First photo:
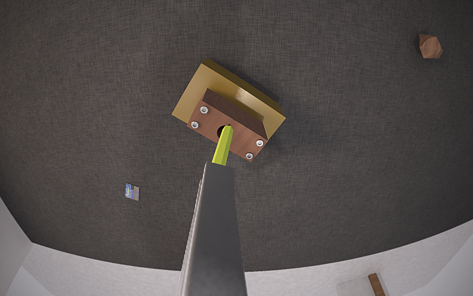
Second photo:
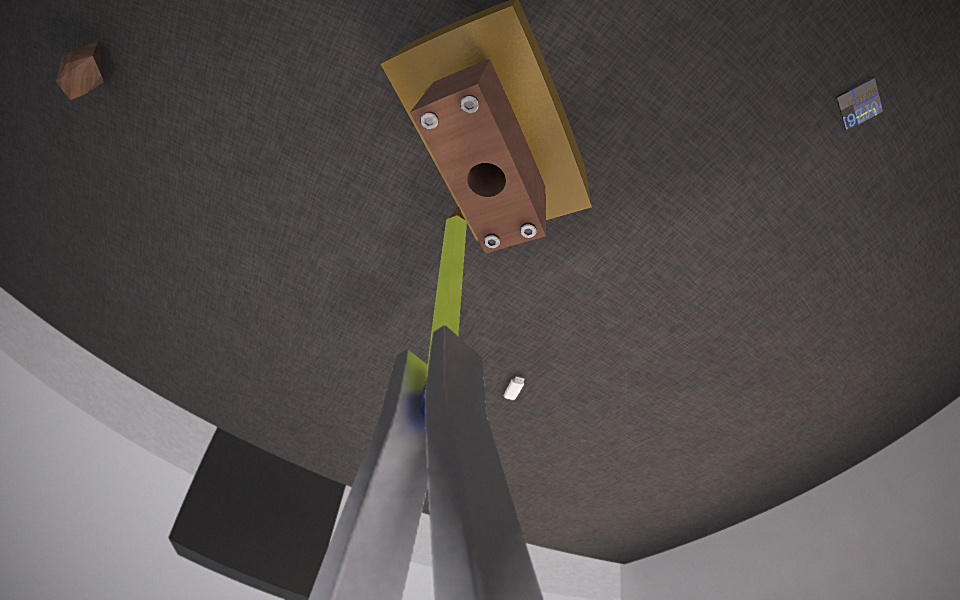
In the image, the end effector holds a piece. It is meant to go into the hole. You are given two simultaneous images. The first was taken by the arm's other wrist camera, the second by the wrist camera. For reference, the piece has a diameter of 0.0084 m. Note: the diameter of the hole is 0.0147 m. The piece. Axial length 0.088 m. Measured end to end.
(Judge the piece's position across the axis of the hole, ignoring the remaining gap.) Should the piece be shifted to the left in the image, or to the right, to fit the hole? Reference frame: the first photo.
It should be shifted to the left.
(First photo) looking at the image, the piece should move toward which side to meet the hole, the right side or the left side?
the left side
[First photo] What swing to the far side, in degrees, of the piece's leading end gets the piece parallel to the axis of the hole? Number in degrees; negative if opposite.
+1
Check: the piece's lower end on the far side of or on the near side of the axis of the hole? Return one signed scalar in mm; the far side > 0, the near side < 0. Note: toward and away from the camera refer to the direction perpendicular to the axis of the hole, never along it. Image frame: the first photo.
-12
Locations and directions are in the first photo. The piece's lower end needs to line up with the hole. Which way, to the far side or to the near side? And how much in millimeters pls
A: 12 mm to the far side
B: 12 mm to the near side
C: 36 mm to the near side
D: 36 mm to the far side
A
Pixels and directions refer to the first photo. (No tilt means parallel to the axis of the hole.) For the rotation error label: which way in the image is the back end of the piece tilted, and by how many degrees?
Left, 6°
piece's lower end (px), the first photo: (229, 124)
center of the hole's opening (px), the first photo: (225, 133)
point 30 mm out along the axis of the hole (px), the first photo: (224, 150)
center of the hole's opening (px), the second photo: (486, 180)
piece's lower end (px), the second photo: (458, 207)
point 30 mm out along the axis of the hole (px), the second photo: (476, 222)
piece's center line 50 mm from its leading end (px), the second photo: (448, 303)
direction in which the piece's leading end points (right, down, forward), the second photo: [0.02, -0.71, 0.70]
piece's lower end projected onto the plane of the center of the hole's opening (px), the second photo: (461, 197)
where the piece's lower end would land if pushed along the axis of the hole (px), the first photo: (229, 120)
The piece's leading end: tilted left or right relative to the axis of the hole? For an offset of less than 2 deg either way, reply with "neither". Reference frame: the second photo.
left
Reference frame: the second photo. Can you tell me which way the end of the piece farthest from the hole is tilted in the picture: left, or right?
Right
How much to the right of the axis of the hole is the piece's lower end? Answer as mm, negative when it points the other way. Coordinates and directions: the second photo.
-8
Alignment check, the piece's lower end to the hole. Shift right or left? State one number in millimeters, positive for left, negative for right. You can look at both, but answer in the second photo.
-8
